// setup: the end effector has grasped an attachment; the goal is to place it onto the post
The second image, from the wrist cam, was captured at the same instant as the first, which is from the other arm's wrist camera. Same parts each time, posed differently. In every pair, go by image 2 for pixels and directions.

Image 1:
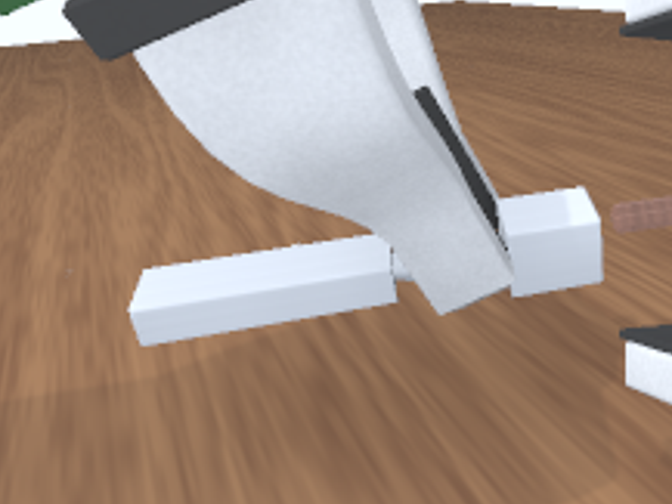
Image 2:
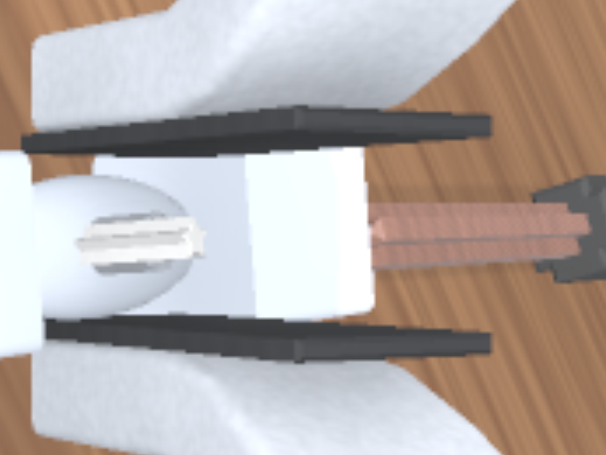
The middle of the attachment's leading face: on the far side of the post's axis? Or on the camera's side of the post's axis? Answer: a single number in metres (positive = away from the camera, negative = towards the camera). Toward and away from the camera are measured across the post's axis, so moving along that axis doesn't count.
0.0030
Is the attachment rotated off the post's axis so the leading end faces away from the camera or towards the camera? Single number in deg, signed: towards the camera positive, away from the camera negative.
0
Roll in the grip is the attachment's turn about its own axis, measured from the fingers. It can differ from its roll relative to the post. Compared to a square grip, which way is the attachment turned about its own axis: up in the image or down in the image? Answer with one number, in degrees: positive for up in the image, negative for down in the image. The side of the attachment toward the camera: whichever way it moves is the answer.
3
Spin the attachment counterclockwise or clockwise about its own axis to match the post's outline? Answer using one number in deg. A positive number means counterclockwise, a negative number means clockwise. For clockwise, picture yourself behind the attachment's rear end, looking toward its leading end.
12
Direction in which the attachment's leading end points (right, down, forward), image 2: [0.62, -0.05, 0.78]

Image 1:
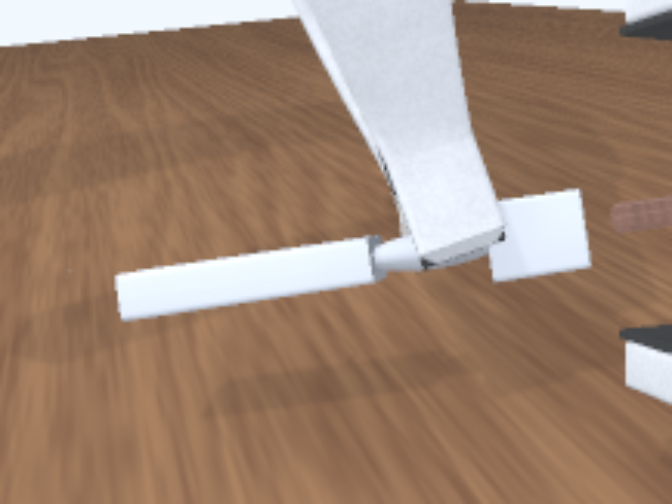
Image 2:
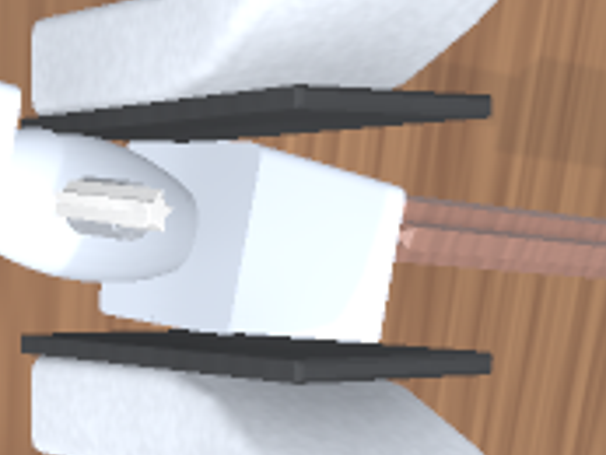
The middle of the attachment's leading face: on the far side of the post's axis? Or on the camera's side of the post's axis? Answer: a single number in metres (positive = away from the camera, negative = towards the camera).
0.0006
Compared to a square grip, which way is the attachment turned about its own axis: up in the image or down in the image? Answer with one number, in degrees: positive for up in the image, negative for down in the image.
-6
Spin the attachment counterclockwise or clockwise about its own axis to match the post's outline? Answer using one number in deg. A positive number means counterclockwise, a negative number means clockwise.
-16
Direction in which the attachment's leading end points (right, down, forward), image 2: [0.73, 0.16, 0.67]

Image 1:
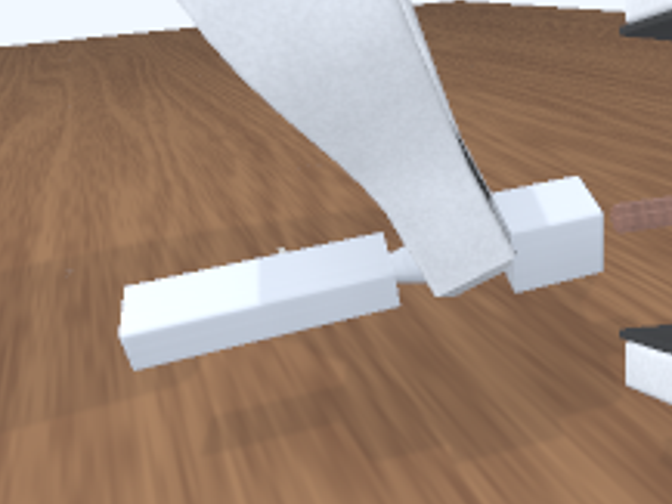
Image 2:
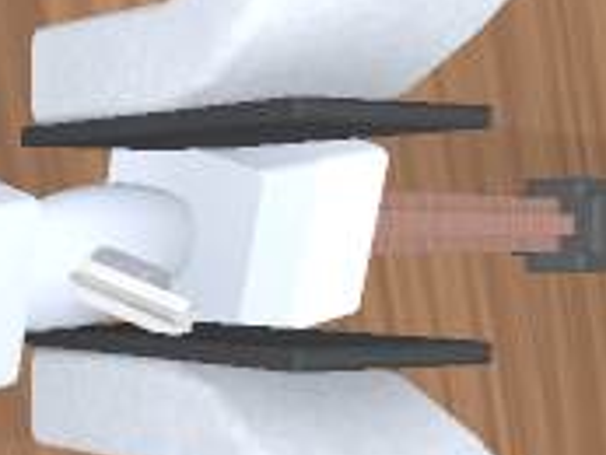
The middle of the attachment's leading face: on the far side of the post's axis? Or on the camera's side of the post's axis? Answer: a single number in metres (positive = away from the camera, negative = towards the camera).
0.0004
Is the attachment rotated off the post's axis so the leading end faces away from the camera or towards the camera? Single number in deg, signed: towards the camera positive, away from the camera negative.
2
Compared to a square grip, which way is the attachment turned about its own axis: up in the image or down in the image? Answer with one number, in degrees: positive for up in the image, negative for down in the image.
-18
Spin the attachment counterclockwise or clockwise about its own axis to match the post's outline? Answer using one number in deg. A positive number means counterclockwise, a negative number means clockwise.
18
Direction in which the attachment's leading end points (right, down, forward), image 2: [0.65, -0.14, 0.75]
